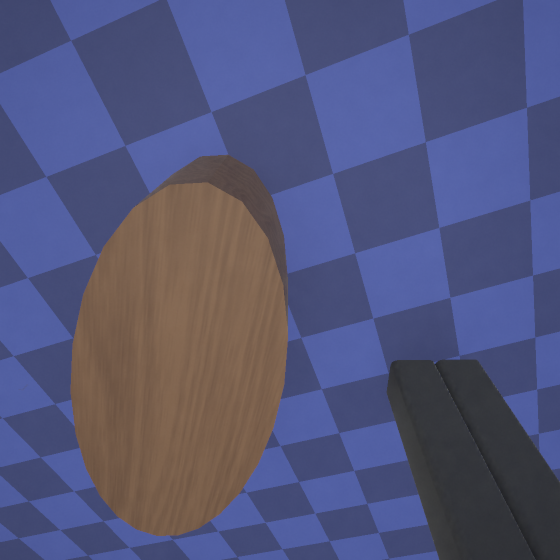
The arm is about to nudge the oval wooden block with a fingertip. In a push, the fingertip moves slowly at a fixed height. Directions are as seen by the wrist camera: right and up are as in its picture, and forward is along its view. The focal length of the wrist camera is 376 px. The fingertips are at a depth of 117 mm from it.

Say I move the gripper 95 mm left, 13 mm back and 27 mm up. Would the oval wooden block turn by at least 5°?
Yes.
